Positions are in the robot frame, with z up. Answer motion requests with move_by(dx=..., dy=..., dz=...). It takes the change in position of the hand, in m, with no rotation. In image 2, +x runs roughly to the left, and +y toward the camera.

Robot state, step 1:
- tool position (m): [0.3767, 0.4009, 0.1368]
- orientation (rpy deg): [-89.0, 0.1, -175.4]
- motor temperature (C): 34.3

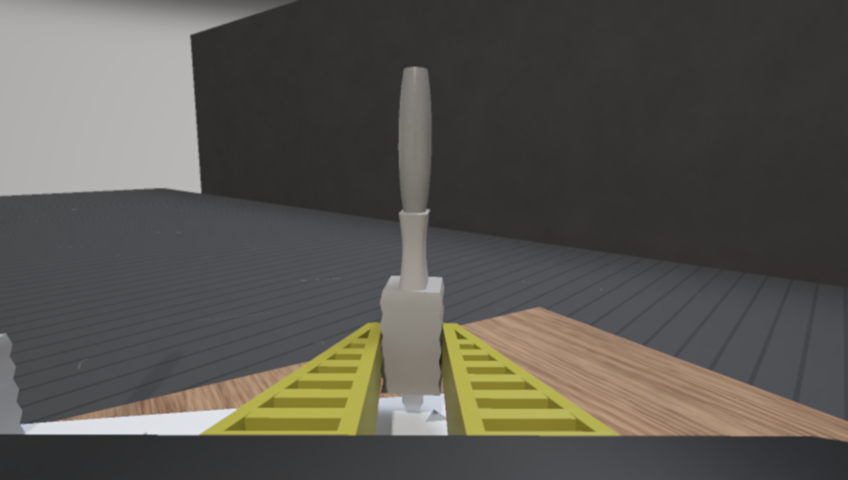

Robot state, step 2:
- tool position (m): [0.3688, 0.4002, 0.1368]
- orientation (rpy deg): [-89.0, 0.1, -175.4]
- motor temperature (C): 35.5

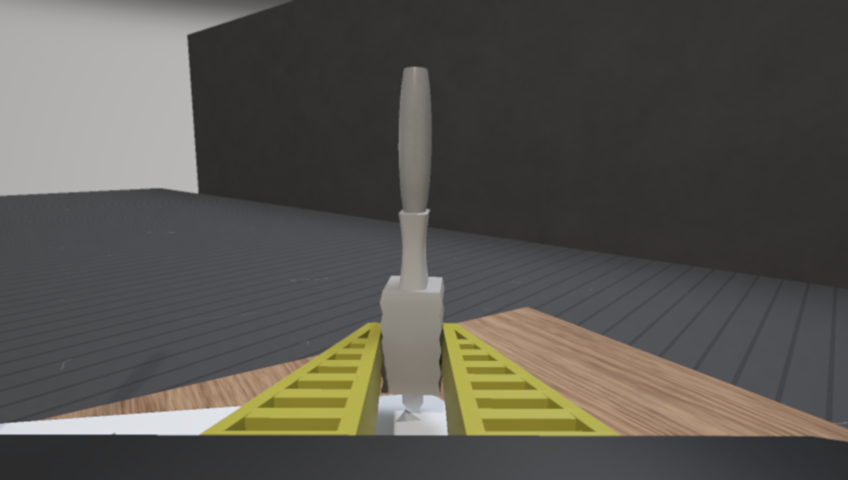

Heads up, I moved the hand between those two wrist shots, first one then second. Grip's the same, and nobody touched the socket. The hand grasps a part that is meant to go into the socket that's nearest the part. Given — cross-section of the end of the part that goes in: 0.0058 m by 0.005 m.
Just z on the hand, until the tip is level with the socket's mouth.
move_by(dx=0.0000, dy=0.0000, dz=-0.0030)
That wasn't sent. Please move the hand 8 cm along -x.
move_by(dx=-0.0800, dy=0.0000, dz=0.0000)
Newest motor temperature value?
35.5 C
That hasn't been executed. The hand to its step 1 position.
move_by(dx=0.0079, dy=0.0007, dz=0.0000)
